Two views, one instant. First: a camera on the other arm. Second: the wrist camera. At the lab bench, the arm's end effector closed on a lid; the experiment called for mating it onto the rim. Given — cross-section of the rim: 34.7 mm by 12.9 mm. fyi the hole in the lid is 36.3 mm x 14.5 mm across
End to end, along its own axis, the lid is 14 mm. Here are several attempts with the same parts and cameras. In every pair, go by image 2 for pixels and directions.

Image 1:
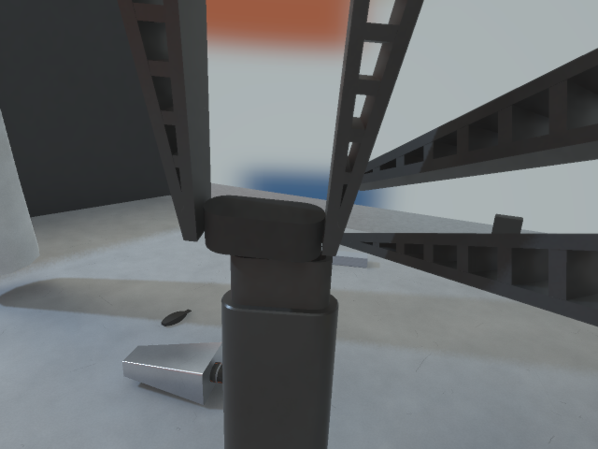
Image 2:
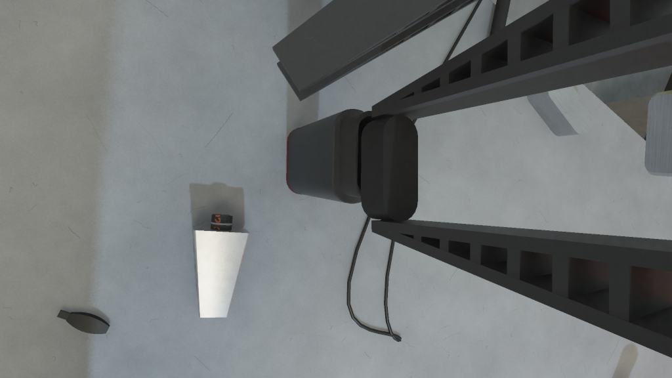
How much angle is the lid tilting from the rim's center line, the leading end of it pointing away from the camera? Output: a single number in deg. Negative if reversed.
-12
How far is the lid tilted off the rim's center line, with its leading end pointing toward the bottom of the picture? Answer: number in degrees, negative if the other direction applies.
2
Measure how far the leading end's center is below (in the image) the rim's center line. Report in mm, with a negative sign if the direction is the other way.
6
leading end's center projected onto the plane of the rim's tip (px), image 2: (374, 170)

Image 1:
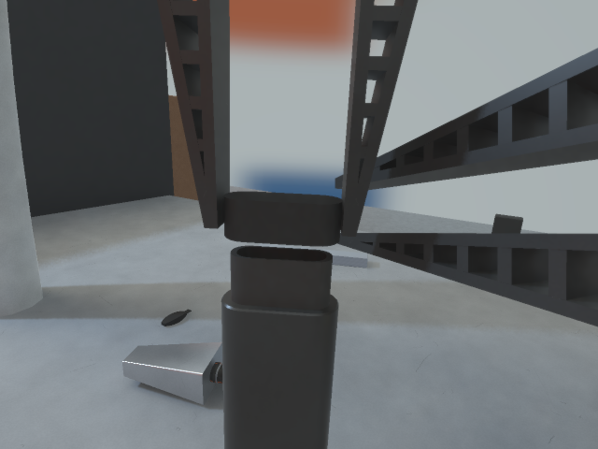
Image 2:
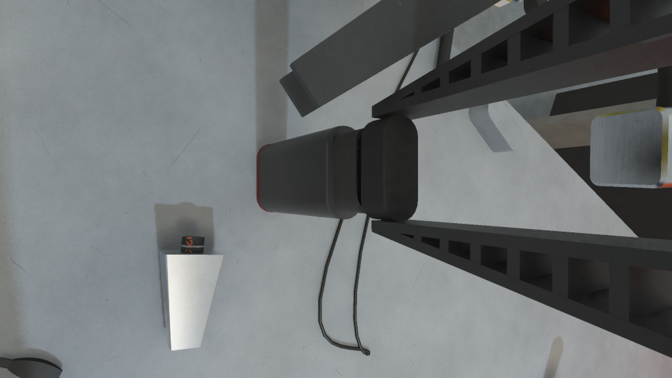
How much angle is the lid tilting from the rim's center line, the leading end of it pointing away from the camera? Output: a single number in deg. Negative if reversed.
0
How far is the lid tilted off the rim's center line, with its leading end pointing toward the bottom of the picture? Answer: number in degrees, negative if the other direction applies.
0
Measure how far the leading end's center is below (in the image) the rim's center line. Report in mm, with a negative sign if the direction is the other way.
0
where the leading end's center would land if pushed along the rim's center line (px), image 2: (368, 170)

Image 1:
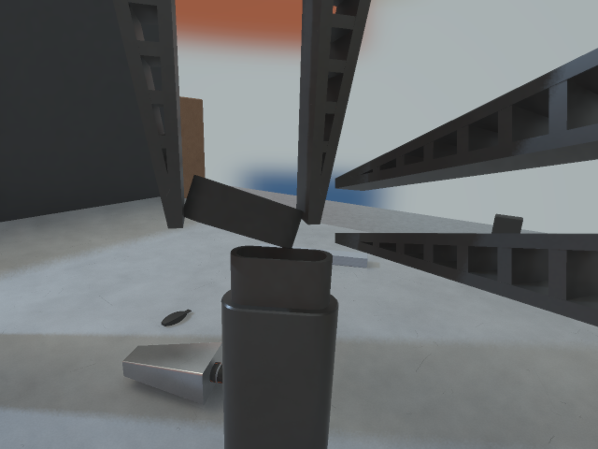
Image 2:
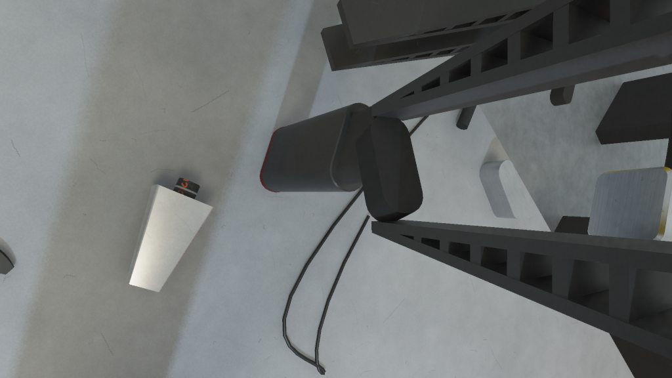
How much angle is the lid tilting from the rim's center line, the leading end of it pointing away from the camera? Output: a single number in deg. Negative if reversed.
6
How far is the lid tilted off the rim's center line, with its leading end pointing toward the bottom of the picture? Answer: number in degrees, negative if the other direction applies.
20
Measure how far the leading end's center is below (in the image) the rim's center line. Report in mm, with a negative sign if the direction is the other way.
13
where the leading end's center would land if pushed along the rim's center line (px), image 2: (369, 176)

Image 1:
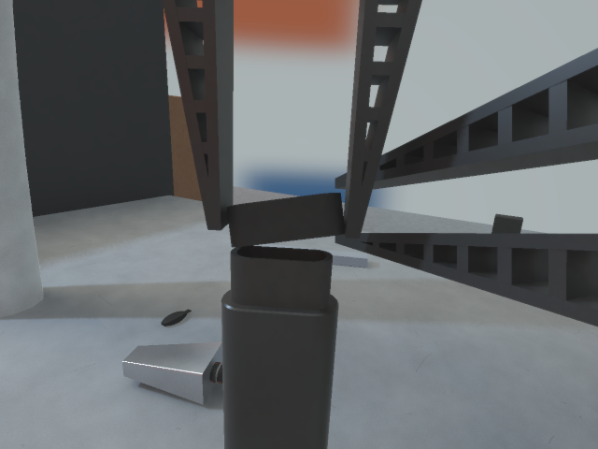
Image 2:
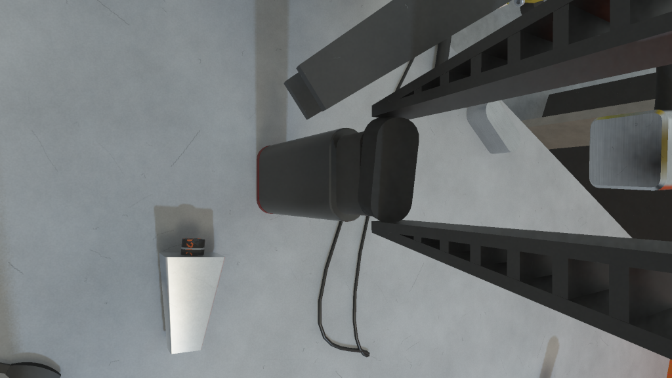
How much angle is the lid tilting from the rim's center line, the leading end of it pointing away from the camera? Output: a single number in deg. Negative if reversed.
16
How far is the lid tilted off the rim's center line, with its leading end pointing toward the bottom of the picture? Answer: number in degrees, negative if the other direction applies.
-9
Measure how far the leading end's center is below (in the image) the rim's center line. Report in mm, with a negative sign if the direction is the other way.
-2
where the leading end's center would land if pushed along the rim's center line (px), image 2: (372, 167)
